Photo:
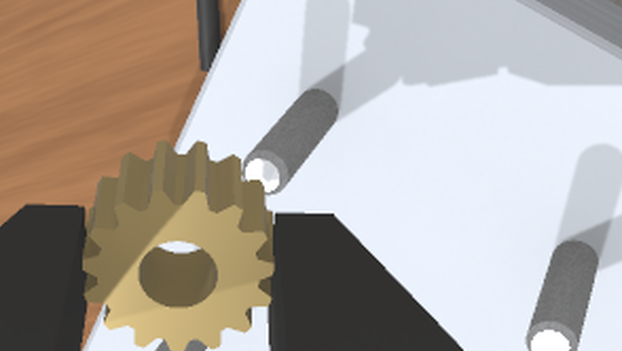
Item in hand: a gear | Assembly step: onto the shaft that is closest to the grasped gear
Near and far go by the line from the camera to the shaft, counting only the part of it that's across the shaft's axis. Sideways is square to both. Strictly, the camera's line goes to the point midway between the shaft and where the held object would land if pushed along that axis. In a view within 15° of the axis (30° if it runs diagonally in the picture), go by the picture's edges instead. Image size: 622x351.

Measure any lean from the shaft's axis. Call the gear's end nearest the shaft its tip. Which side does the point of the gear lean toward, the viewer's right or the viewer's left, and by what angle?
The viewer's left, 19.0°
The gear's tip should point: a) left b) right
b
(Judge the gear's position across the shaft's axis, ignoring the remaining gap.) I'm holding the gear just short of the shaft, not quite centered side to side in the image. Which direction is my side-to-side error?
Leftward.
